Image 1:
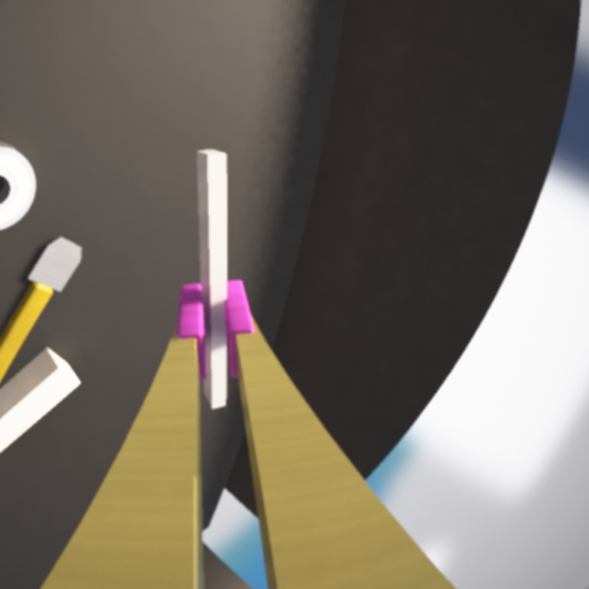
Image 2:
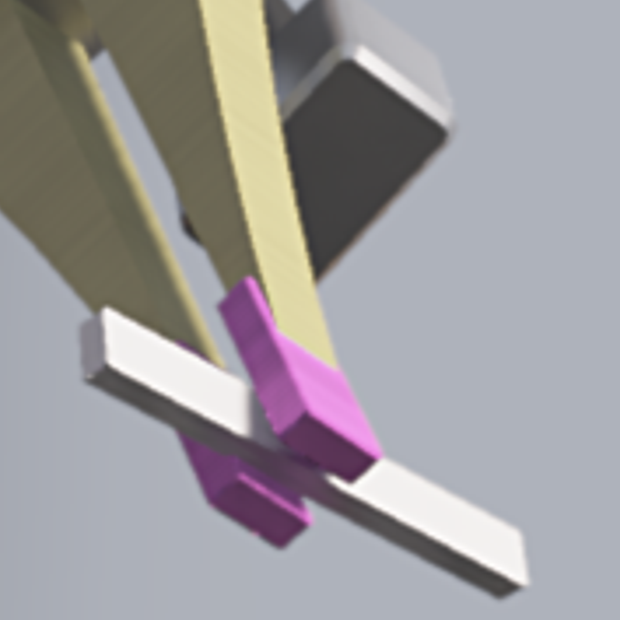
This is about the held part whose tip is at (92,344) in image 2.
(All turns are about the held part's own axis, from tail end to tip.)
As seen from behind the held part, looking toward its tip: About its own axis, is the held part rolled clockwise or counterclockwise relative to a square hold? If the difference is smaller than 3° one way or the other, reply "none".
Counterclockwise

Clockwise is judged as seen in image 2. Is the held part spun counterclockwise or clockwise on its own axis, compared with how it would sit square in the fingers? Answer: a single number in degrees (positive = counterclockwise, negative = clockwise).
-18

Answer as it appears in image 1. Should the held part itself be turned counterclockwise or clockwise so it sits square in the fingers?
Clockwise

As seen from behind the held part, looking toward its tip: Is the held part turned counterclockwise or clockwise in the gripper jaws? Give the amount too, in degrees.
Counterclockwise, 18°

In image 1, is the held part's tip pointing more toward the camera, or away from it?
Away
